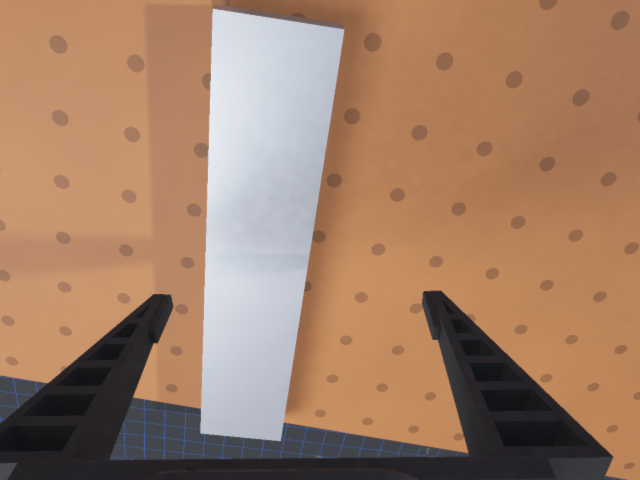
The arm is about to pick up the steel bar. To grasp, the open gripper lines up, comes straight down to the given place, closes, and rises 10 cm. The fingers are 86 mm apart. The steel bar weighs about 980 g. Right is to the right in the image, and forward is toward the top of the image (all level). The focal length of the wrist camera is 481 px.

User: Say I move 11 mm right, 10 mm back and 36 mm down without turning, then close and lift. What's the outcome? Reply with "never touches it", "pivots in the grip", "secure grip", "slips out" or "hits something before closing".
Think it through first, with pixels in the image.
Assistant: Open fingertips: [226, 268] and [431, 265]
Their height above the table: 7 mm
Way in: a finger hits the steel bar at [218, 285].
Answer: hits something before closing
